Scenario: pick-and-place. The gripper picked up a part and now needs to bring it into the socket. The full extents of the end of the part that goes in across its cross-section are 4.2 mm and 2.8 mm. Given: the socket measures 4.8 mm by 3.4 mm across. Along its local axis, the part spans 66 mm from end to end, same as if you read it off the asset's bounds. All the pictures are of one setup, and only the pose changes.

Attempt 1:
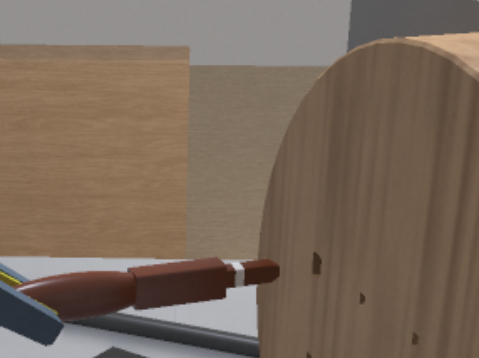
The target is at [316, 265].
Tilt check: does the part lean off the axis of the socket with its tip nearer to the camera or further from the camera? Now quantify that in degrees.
0°
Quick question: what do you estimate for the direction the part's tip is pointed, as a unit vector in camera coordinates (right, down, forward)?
[0.95, -0.15, 0.28]

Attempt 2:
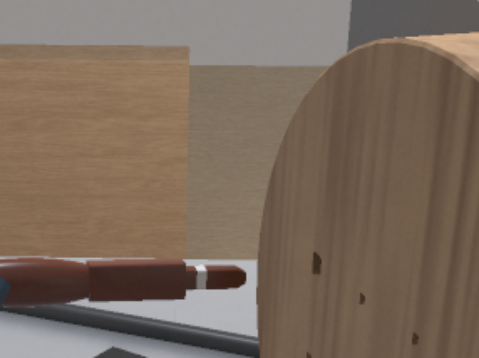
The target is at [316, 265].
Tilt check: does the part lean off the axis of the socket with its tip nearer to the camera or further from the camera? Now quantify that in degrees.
nearer, 8°
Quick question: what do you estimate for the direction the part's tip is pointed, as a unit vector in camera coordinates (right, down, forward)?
[0.99, -0.04, 0.16]

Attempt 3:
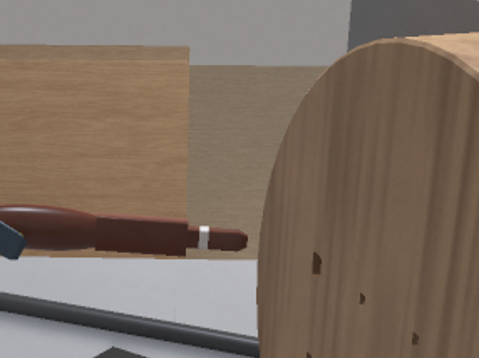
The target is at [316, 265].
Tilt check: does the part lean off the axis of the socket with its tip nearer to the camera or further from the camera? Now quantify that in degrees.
nearer, 19°
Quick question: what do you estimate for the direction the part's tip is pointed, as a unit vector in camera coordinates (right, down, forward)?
[1.00, 0.07, -0.01]

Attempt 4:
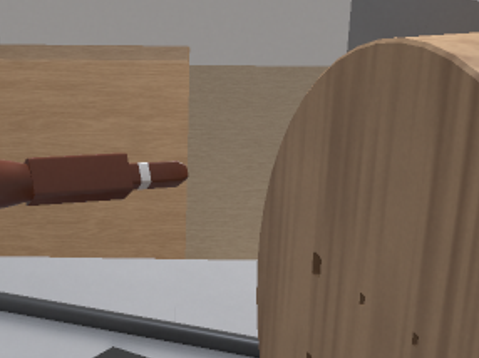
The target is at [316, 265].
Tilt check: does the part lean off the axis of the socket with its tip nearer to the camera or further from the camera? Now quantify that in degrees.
further, 6°
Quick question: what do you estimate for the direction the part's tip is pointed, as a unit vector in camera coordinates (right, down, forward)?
[0.91, -0.14, 0.38]
